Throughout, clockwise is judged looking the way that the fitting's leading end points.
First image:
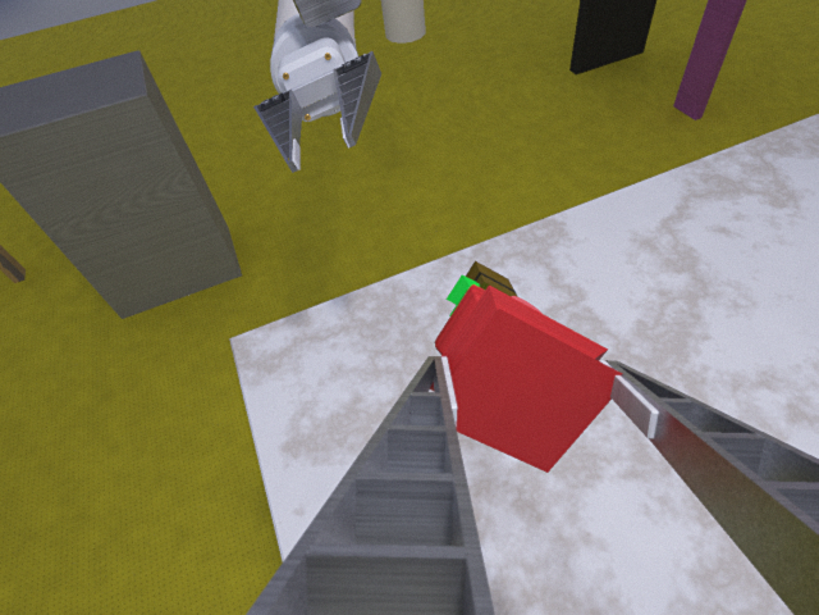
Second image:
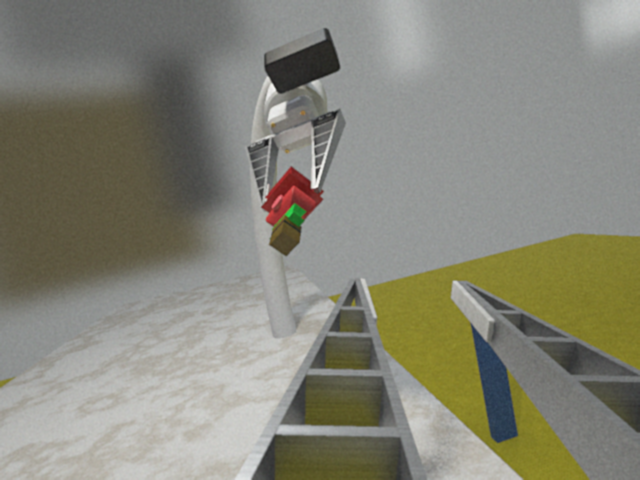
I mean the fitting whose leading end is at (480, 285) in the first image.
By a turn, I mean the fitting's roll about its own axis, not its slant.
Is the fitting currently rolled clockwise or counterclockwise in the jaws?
clockwise
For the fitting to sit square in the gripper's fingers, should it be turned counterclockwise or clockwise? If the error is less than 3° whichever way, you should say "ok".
counterclockwise
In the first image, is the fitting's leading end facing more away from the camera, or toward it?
away
